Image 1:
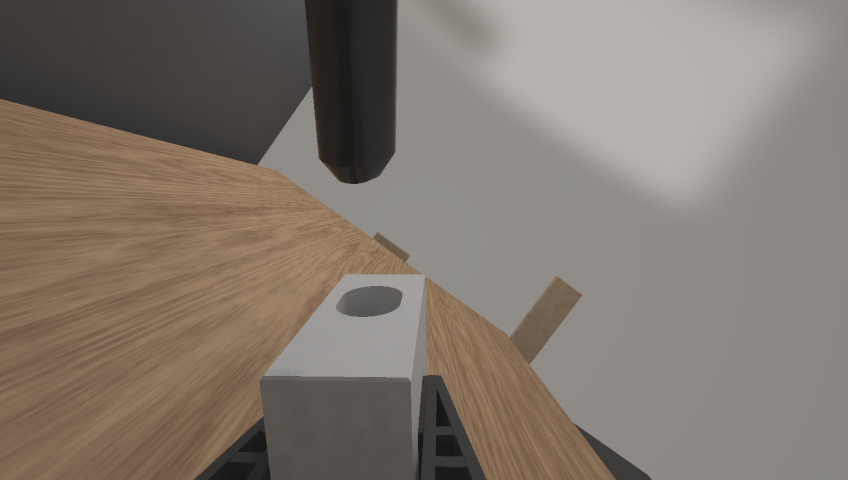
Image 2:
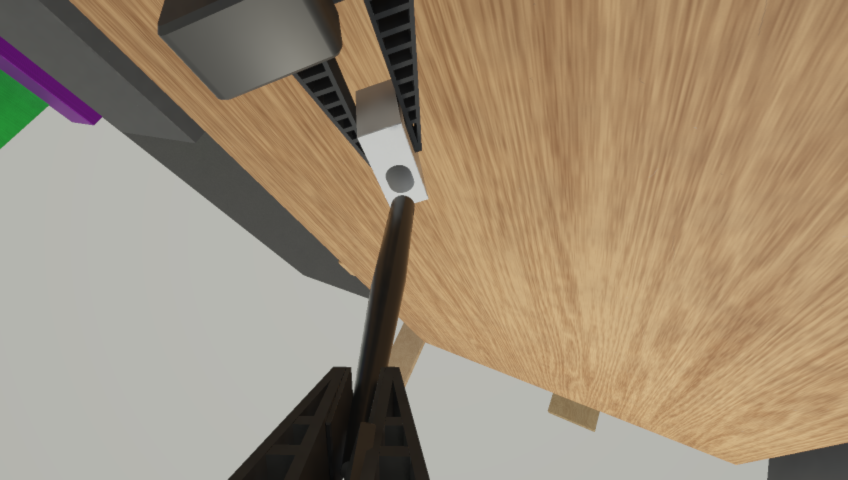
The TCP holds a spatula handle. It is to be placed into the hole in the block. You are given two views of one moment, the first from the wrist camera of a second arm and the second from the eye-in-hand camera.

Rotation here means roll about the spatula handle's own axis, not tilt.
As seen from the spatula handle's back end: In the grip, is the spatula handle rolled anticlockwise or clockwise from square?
Clockwise
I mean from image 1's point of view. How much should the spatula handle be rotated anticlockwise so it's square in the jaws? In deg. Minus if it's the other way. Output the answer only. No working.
16
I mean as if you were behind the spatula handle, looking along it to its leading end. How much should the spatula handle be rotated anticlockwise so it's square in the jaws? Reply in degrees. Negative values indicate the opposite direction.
16
